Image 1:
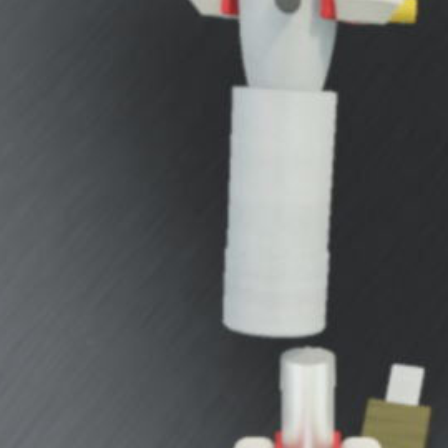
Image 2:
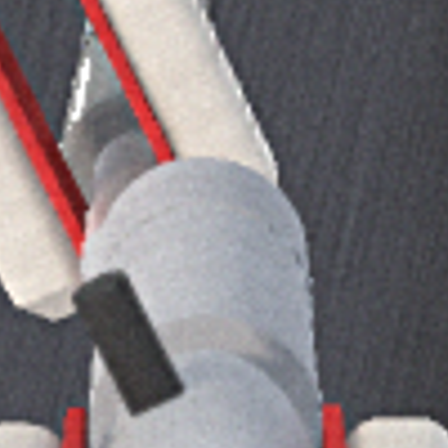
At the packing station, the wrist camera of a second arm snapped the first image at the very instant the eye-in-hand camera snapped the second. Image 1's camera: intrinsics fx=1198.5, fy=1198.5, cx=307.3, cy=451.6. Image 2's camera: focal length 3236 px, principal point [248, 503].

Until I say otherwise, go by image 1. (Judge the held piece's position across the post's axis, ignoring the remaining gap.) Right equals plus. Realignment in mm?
3.9 mm
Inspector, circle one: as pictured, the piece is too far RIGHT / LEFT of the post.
Left
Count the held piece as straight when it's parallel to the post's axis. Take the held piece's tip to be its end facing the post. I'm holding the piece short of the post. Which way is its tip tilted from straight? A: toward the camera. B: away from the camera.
A
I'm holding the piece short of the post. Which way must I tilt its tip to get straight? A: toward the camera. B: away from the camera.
B
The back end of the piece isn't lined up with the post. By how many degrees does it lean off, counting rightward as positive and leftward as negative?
+3°
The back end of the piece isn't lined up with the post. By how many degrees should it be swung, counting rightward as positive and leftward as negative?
-3°
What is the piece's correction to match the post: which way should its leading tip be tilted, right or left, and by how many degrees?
Right, 3 degrees
